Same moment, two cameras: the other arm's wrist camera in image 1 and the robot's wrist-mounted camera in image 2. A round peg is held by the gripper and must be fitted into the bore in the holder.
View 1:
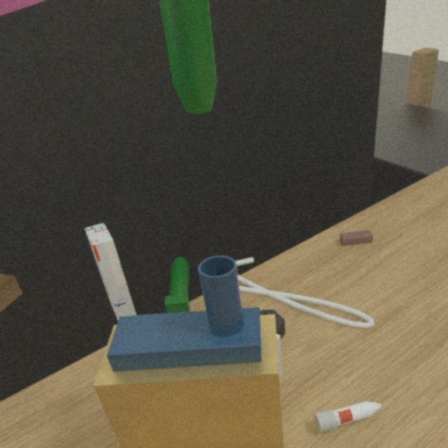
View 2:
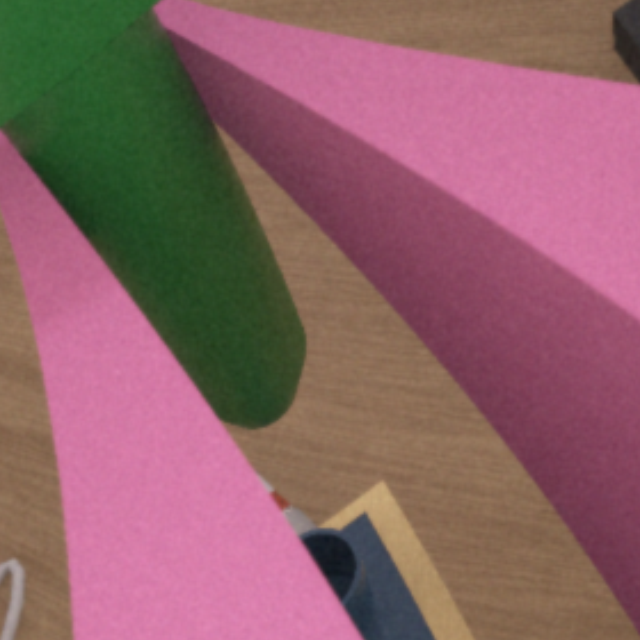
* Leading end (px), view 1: (198, 109)
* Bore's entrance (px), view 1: (217, 266)
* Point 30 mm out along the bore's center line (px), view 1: (209, 216)
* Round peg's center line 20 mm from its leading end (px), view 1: (191, 57)
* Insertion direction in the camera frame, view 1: [0.05, 0.77, 0.63]
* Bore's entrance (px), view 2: (314, 574)
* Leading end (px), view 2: (260, 392)
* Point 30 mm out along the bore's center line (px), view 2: (295, 537)
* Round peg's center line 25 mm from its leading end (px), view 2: (215, 305)
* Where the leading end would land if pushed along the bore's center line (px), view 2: (329, 548)
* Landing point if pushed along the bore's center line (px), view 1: (223, 271)
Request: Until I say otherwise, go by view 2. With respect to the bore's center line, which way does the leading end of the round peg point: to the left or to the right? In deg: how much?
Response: 0°
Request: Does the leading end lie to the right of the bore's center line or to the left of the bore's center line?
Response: Right
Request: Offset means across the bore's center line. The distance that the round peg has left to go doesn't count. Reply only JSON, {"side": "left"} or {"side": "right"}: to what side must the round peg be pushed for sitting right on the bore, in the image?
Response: {"side": "left"}
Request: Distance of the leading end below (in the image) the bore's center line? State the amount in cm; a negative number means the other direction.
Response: -0.30
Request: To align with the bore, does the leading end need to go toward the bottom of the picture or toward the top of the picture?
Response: Down
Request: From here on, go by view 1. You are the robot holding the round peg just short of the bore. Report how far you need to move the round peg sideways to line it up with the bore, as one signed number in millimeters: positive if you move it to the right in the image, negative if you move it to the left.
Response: -2.6 mm
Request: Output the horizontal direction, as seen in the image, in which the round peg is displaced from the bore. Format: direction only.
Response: right
